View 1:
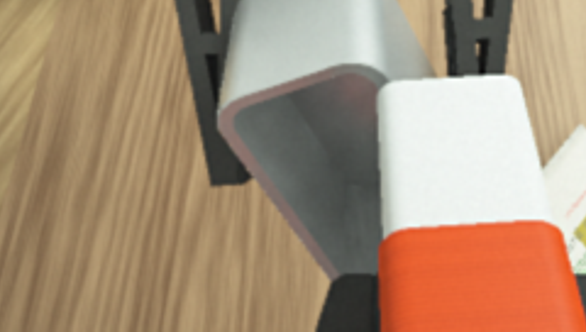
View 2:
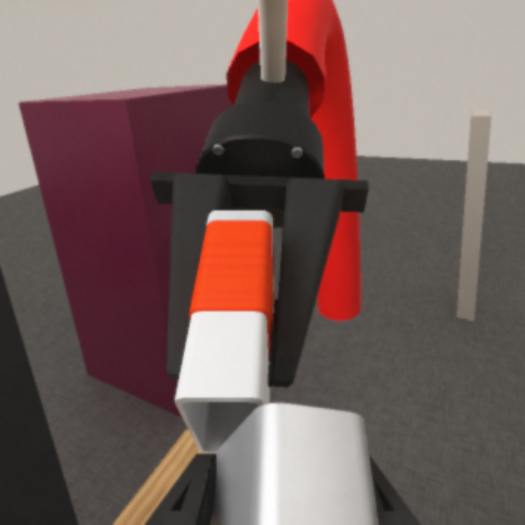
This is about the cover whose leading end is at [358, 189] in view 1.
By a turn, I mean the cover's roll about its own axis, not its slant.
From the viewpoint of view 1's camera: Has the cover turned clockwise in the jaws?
no
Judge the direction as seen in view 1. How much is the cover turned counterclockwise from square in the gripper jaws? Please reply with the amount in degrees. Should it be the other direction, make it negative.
21
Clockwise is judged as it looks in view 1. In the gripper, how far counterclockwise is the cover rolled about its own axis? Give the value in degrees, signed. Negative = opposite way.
21
